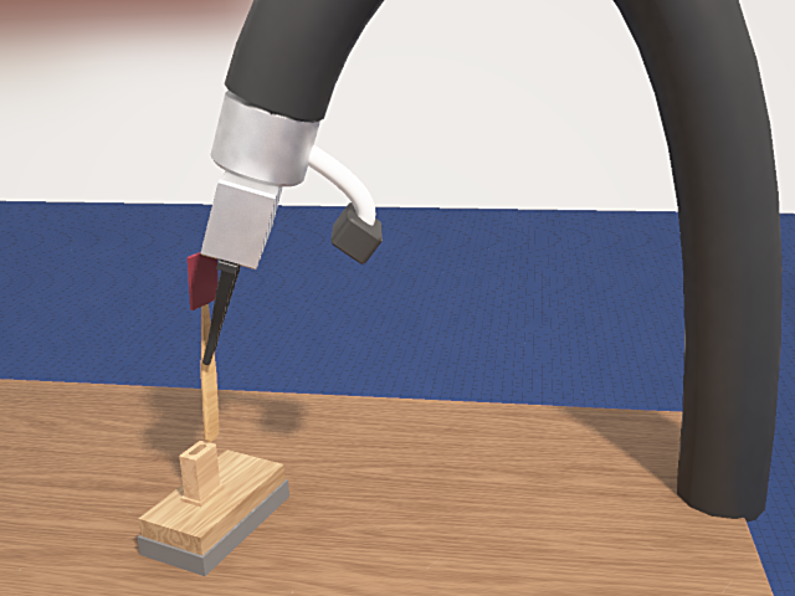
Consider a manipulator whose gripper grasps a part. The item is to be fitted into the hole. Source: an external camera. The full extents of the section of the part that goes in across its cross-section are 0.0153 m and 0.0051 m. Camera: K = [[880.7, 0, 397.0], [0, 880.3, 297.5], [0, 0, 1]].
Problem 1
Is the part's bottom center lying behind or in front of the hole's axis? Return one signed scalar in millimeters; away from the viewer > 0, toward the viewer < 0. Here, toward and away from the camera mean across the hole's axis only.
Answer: 11.5

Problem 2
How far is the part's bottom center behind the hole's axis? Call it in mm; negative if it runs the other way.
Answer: 11.5

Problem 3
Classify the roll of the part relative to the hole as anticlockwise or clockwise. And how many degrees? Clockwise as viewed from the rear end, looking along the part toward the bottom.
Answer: Can't tell exactly from this view: somewhere between 25.0° clockwise and 4.0° anticlockwise. A closer look or another angle would help.

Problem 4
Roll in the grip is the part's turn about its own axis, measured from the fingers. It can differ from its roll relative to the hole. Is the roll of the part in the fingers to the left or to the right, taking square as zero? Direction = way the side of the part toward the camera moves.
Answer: Left

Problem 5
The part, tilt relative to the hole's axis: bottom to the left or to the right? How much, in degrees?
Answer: Left, 2.8°

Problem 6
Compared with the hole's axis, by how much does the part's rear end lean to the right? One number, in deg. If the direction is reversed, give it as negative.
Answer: 2.8

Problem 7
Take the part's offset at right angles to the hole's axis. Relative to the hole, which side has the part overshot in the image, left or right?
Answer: Right

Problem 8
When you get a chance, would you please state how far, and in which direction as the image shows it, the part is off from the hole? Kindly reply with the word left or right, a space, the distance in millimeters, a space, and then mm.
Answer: right 11.4 mm
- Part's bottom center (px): (212, 439)
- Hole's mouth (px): (197, 449)
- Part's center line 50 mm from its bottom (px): (209, 380)
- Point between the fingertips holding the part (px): (208, 358)
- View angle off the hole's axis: 60.8°
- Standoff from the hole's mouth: 0.3 mm
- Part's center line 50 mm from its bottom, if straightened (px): (205, 381)
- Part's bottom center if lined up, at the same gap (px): (197, 449)
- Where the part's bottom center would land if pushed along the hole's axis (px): (212, 440)
